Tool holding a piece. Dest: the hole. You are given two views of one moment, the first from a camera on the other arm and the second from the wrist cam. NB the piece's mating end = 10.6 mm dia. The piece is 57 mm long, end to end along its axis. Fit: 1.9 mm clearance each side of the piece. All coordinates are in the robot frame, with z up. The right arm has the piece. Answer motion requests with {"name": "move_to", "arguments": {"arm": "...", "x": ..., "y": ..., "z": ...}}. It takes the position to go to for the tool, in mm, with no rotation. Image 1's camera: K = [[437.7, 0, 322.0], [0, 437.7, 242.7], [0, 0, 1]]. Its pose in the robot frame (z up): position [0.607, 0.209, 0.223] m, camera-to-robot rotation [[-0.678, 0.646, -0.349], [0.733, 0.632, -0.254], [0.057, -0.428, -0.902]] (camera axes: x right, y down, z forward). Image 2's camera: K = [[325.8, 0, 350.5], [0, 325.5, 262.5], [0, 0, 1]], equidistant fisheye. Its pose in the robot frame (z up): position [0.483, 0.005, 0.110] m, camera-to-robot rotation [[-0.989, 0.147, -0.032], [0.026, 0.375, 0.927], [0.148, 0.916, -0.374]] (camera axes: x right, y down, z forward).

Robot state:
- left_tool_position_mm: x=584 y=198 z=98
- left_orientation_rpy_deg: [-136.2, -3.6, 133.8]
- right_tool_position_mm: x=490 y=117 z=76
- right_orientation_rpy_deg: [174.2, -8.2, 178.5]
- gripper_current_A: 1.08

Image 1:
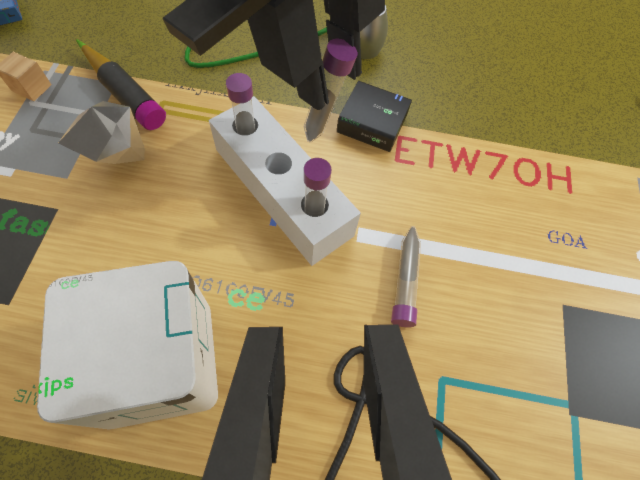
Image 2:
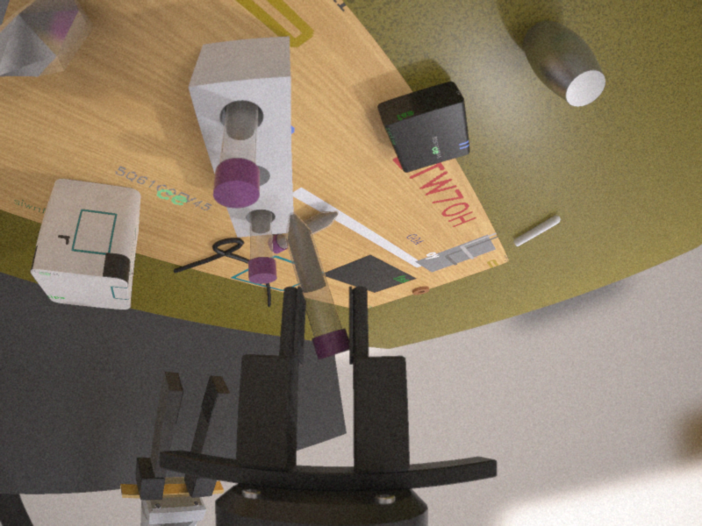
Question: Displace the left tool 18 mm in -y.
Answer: {"name": "move_to", "arguments": {"arm": "left", "x": 584, "y": 180, "z": 98}}
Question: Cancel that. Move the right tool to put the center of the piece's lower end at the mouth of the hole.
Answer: {"name": "move_to", "arguments": {"arm": "right", "x": 504, "y": 108, "z": 61}}
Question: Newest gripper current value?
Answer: 1.08 A
